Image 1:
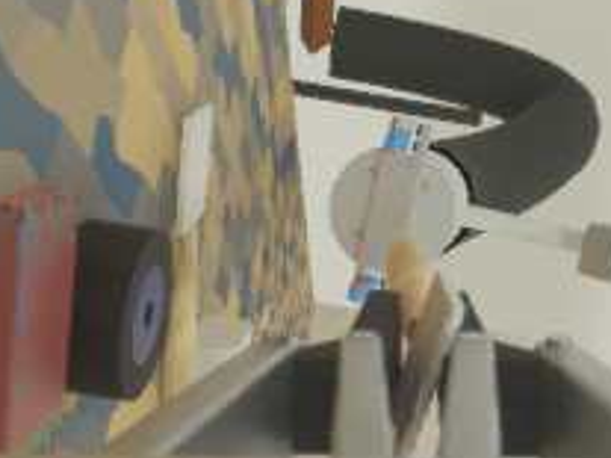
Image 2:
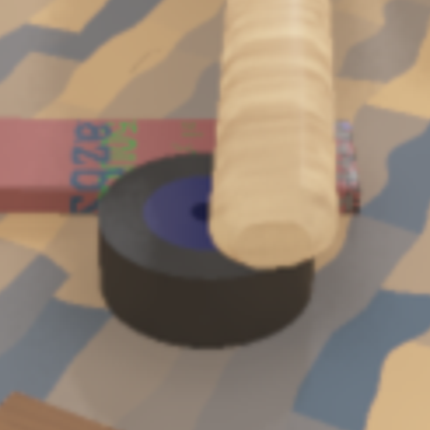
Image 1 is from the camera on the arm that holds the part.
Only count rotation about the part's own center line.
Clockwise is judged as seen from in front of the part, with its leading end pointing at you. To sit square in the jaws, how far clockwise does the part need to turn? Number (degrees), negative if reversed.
19

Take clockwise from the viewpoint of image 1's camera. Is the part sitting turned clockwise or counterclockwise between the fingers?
Clockwise
